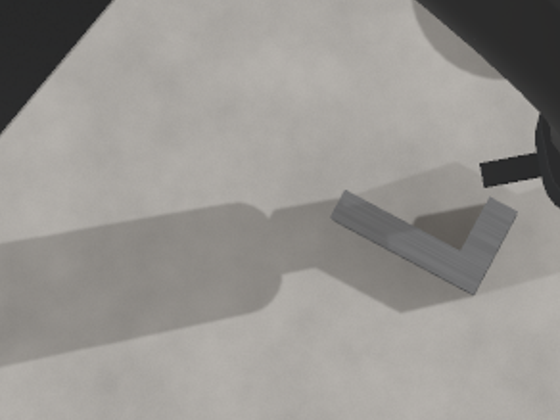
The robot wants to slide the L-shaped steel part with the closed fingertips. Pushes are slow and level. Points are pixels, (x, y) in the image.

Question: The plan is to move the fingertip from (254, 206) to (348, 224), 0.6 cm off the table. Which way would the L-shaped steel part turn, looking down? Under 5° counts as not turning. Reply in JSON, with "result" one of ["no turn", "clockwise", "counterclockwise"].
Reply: {"result": "no turn"}
